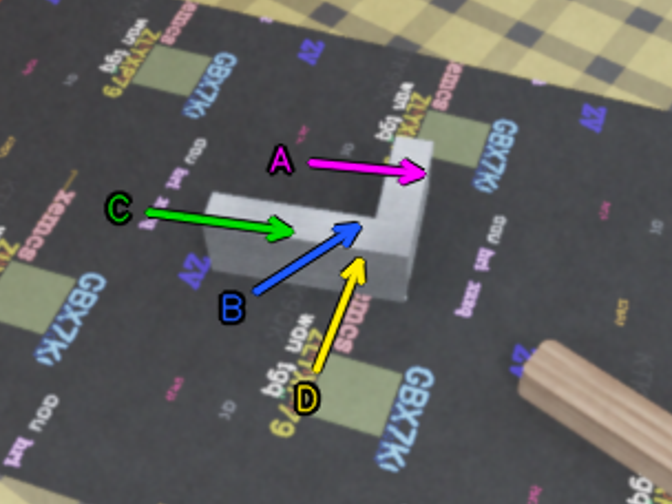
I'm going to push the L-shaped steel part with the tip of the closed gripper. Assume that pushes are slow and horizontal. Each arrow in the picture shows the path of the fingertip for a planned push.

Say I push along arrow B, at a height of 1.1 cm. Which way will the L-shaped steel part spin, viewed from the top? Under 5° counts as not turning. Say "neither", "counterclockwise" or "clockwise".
clockwise
